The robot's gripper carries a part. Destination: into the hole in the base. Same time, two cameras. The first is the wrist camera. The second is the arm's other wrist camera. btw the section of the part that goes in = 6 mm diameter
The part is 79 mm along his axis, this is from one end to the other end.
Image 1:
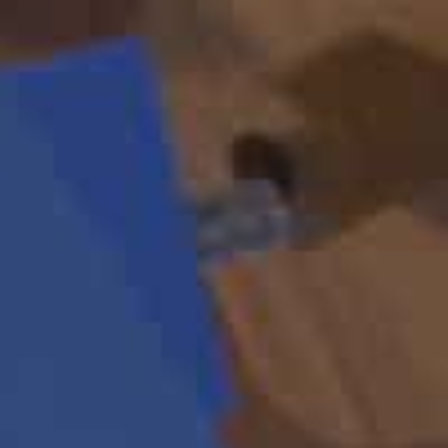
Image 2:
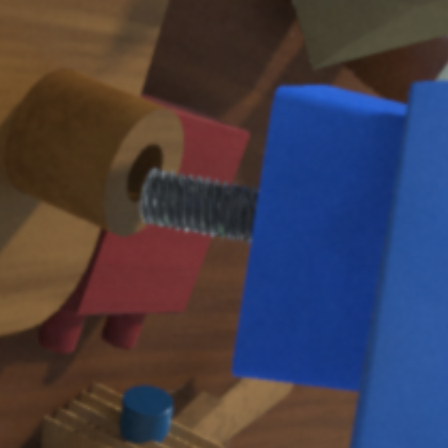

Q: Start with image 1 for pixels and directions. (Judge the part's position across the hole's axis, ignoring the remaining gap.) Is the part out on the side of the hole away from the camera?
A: No
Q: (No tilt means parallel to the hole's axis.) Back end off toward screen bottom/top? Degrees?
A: Toward screen top, 14.3°
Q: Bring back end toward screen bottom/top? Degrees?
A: Toward screen bottom, 14.3°
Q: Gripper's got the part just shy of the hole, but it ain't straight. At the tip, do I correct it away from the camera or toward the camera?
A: Away
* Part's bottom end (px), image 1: (264, 216)
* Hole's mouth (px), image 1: (262, 171)
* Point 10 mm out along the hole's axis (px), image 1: (169, 218)
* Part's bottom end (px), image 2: (148, 195)
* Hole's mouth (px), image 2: (145, 173)
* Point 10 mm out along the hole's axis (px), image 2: (223, 206)
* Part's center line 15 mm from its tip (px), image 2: (287, 221)
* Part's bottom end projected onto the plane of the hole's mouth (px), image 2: (126, 186)
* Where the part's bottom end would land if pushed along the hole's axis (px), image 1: (290, 202)
